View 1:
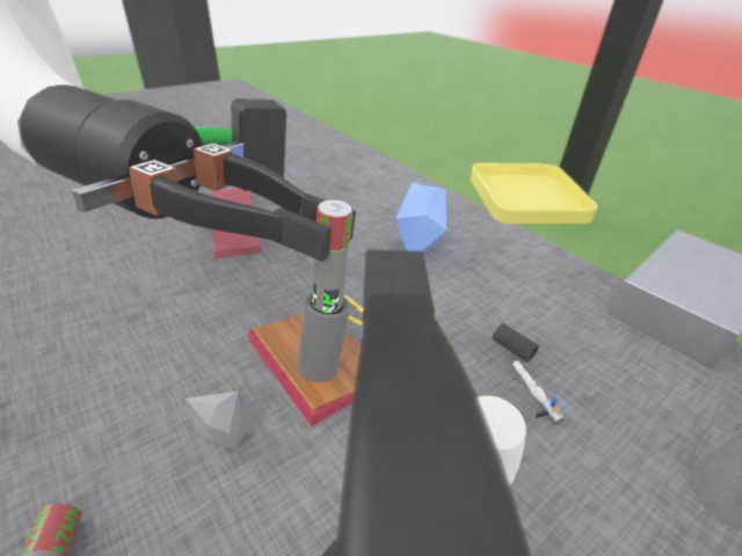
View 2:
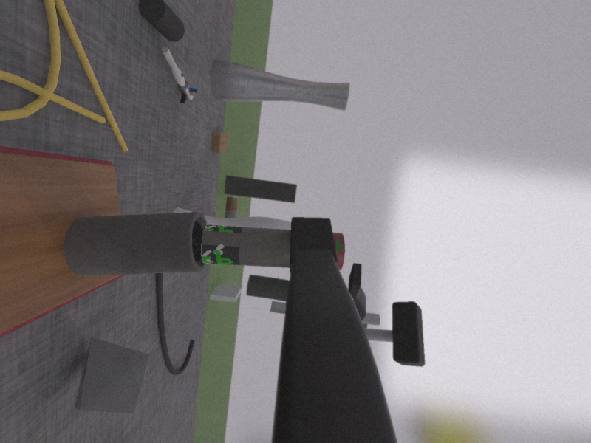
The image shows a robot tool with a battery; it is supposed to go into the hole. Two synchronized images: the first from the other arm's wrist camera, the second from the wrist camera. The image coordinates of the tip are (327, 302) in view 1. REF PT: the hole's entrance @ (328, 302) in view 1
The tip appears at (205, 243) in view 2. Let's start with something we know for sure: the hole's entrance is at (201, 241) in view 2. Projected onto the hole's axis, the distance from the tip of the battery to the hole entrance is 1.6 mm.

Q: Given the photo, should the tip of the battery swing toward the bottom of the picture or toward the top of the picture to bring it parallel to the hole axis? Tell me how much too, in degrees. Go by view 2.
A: 6° down
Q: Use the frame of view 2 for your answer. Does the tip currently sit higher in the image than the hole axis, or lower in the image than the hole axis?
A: lower
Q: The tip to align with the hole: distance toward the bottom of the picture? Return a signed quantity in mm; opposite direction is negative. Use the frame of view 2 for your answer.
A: -1
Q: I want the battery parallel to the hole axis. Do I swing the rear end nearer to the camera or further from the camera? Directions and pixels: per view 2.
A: nearer
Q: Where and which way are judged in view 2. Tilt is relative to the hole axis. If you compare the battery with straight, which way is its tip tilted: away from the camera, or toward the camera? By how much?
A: Toward the camera, 4 degrees
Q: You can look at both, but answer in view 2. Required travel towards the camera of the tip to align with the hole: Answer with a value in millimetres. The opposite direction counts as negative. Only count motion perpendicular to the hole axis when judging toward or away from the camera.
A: 2
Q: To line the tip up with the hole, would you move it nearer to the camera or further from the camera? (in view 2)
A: nearer
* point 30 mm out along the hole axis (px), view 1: (334, 260)
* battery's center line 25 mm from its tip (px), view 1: (330, 269)
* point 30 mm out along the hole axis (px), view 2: (264, 238)
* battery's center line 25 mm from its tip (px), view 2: (258, 246)
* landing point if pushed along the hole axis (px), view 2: (202, 244)
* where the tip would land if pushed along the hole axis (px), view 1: (327, 304)
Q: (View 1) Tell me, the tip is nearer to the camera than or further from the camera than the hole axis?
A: nearer
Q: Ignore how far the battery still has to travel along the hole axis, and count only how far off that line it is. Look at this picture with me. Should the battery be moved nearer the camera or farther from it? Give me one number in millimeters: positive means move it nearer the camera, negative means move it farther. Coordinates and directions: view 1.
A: -2 mm
